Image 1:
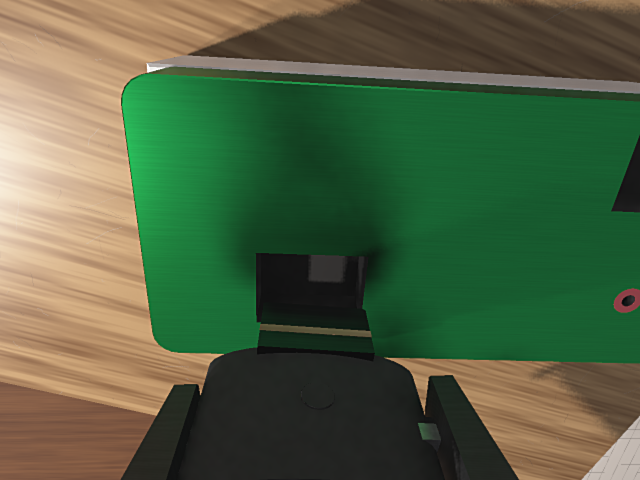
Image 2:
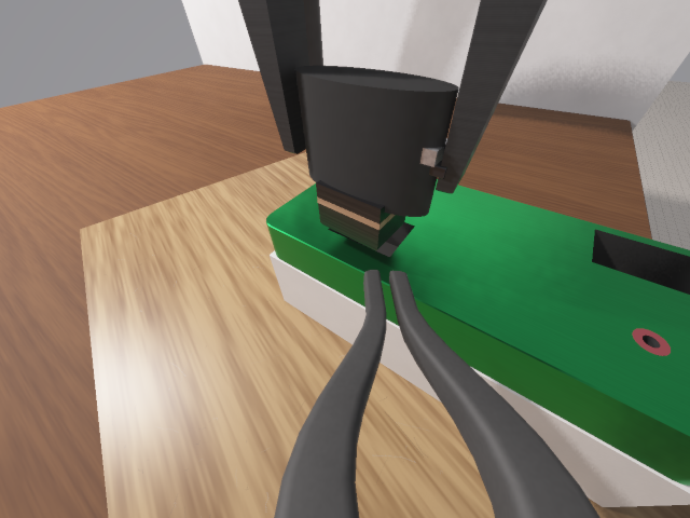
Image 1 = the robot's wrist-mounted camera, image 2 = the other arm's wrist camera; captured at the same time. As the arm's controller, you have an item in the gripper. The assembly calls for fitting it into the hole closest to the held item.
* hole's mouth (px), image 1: [310, 290]
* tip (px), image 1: [311, 332]
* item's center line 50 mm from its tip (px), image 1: [314, 477]
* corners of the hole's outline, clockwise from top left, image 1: [255, 252], [368, 256], [360, 325], [256, 322]
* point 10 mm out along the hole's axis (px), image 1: [310, 308]
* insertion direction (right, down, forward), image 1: [-0.03, -0.43, 0.90]
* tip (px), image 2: [362, 224]
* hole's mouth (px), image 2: [371, 227]
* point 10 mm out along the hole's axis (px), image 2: [372, 211]
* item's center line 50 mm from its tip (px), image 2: [364, 103]
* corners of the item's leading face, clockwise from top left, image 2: [322, 224], [350, 203], [402, 225], [376, 251]
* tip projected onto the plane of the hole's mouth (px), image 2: [361, 239]
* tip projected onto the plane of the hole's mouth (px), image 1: [311, 316]
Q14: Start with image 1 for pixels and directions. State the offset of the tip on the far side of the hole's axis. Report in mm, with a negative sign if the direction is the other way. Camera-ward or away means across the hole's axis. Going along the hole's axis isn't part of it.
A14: 10
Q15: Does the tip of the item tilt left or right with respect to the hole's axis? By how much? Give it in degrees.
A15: 0.0°
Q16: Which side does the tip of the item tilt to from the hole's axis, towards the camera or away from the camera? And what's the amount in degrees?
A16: 0.0°
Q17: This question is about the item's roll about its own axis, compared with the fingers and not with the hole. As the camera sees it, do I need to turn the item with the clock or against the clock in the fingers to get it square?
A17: against
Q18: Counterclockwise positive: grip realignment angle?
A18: +6.9°
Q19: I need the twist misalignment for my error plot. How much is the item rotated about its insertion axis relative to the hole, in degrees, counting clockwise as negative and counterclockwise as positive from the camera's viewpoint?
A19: -2.8°
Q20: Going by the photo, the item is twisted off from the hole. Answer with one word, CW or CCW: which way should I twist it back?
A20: CCW
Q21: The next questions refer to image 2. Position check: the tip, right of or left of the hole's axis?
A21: left
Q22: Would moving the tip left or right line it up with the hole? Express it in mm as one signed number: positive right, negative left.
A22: 5
